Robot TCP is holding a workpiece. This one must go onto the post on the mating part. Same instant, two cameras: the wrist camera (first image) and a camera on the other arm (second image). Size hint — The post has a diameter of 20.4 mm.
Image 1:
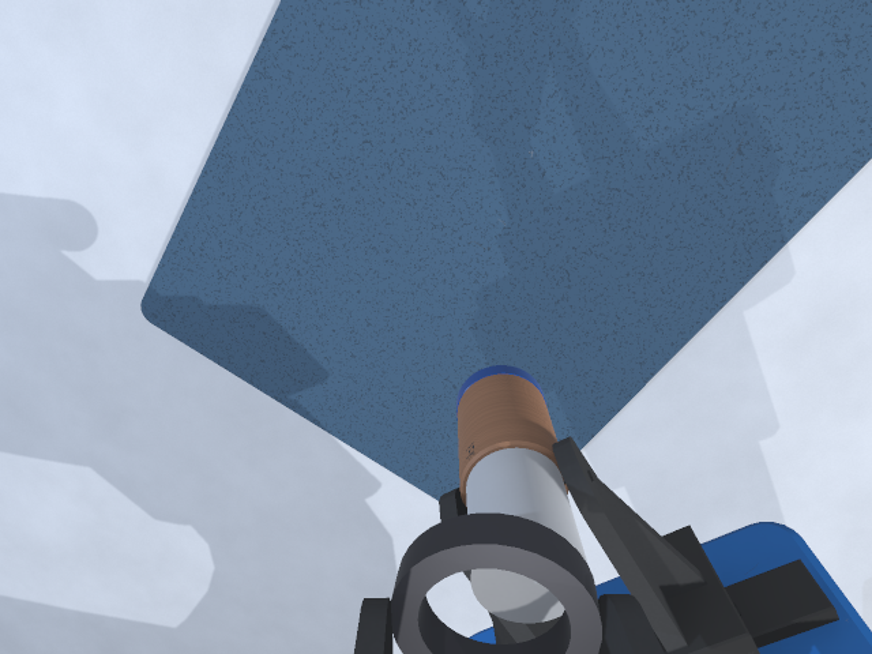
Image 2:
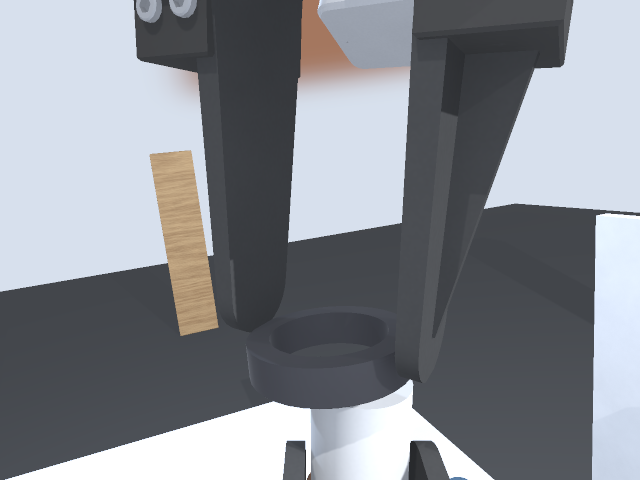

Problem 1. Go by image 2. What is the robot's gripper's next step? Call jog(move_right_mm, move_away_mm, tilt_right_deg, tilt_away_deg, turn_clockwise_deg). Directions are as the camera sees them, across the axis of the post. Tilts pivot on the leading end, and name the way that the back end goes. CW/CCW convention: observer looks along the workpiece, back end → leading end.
jog(6.0, -1.6, 6, -3, 0)
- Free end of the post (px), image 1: [529, 579]
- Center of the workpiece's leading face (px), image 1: [494, 591]
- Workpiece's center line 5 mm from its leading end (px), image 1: [493, 615]
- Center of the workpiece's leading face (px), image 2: [331, 366]
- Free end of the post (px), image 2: [361, 380]
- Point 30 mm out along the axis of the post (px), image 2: [365, 234]
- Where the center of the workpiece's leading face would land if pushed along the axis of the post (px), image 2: [331, 374]
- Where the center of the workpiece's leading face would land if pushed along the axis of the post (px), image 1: [493, 583]

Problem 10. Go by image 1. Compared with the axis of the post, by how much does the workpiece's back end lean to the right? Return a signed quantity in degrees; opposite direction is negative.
-6.1

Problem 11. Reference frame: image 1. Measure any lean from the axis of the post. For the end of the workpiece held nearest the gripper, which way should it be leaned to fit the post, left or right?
right
